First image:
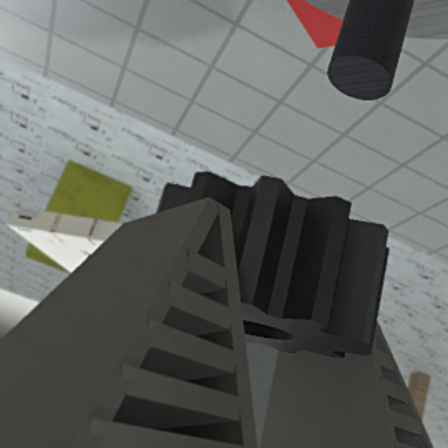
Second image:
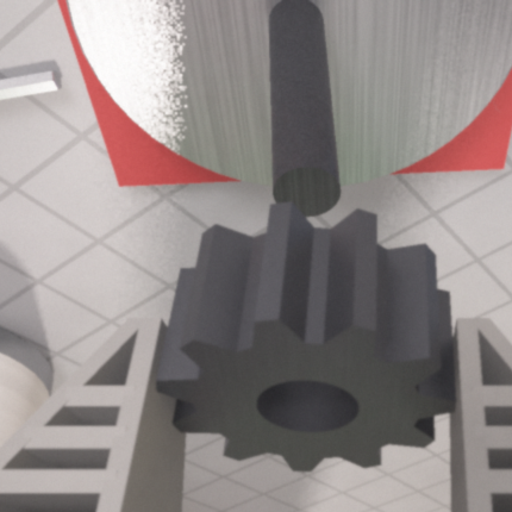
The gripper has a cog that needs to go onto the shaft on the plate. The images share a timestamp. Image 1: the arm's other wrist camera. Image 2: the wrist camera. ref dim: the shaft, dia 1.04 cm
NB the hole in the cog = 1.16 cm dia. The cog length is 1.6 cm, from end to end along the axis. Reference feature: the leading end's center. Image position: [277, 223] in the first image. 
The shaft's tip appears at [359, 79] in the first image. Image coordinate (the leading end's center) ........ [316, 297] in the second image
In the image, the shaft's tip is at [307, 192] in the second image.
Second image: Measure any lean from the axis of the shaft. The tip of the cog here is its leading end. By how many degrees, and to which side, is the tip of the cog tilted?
6° to the right
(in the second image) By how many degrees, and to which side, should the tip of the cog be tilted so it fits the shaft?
6° to the left
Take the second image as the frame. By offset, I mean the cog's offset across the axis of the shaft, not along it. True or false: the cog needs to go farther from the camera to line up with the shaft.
True
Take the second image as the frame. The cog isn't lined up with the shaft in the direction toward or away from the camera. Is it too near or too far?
Too near
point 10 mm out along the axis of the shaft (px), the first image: [344, 131]
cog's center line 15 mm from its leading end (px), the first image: [254, 323]
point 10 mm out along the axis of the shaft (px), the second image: [310, 241]
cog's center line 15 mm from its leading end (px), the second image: [308, 401]
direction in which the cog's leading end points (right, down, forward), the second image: [0.00, -0.81, 0.59]
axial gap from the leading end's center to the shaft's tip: 25.9 mm
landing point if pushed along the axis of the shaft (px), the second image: [307, 159]
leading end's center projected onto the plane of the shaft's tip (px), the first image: [322, 82]
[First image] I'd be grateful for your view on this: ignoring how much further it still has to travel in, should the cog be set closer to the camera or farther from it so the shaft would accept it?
closer
